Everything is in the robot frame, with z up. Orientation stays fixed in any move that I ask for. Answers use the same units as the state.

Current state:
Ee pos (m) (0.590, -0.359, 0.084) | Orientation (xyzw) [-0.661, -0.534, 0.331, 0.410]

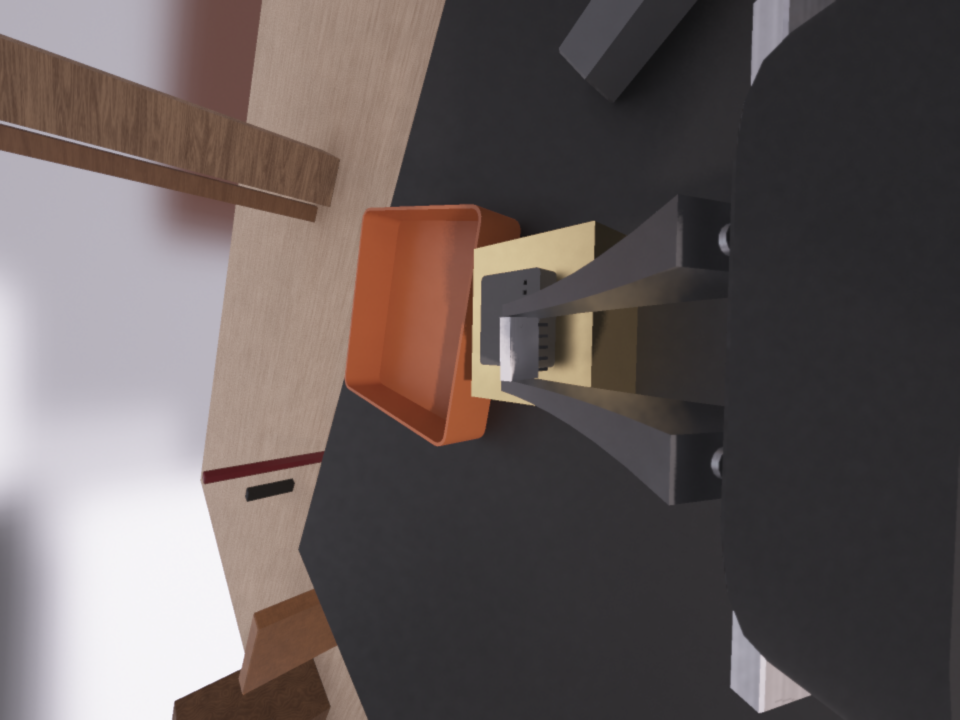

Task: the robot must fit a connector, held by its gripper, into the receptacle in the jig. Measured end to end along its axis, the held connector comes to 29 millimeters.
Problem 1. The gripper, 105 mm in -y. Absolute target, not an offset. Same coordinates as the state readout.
(0.590, -0.464, 0.084)
